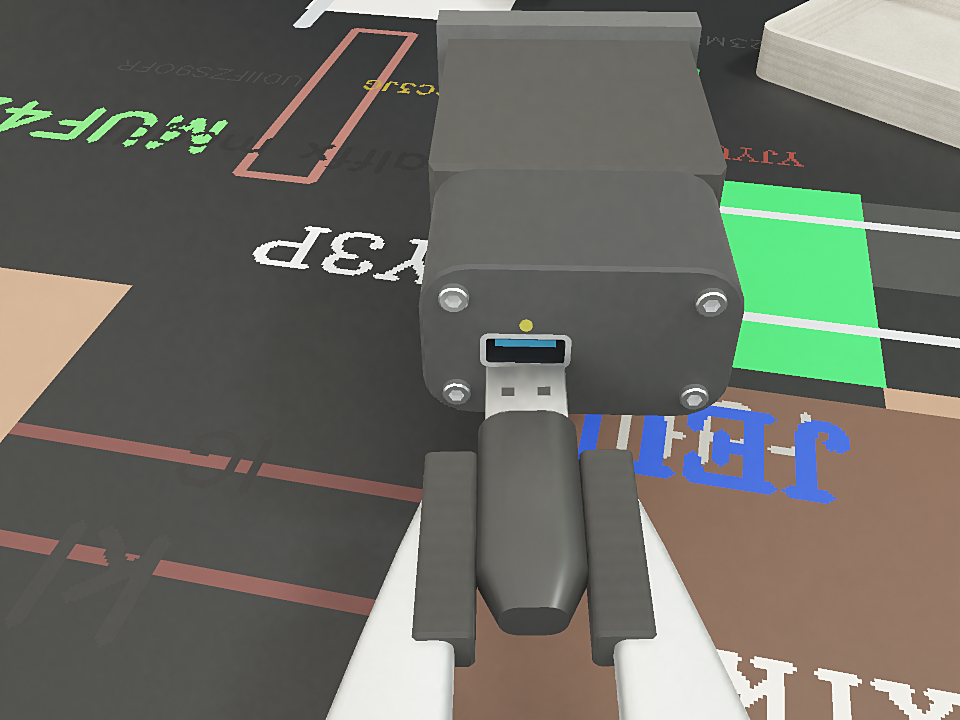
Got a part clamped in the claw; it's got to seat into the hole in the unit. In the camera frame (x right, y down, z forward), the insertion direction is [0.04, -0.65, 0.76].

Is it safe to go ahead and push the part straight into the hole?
Yes. It's lined up and straight, so slide it straight in.
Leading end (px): (525, 375)
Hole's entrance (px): (525, 351)
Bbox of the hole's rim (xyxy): [485, 338, 565, 363]
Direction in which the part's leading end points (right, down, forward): [0.01, -0.68, 0.74]
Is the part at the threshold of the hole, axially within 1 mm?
No
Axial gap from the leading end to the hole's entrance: 6 mm
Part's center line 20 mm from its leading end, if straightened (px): (524, 472)
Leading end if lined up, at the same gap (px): (525, 375)
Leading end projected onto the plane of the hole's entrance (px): (525, 351)
